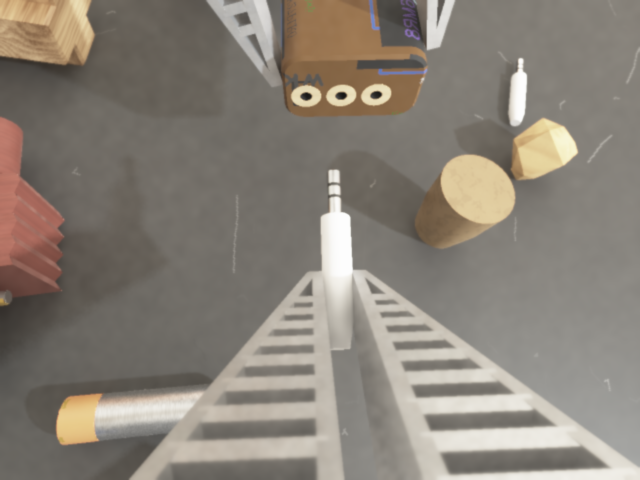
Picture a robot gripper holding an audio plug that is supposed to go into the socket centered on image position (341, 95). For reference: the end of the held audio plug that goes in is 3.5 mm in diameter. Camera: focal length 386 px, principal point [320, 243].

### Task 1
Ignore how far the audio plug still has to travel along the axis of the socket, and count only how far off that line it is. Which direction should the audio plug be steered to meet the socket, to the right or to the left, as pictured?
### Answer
It should be steered to the right.
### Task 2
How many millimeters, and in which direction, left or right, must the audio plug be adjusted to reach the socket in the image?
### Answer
3.6 mm, right
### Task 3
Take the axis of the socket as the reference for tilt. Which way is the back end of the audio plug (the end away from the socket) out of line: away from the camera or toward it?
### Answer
Away from the camera
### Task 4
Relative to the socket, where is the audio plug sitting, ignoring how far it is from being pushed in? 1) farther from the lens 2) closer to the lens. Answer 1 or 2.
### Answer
2
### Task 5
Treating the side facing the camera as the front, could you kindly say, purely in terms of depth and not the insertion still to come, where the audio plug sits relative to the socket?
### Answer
In front of it
